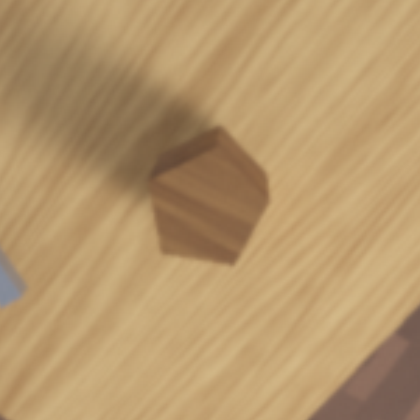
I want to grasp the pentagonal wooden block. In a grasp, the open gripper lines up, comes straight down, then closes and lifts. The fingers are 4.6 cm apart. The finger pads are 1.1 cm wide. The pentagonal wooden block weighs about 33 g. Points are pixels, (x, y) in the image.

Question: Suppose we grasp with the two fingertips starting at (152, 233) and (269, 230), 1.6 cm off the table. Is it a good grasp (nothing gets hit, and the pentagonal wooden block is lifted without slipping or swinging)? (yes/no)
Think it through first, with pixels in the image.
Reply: Way in: clear.
The fingers overlap it by 2.7 cm from their tips.
Width at the pads: 3.1 cm
Once gripped, the pads press on it about 20° from head-on.
Weight: about 33 g
Center of mass: (208, 195), 1.7 cm horizontally from the middle of where it's gripped
The pads can hold that.
Answer: yes
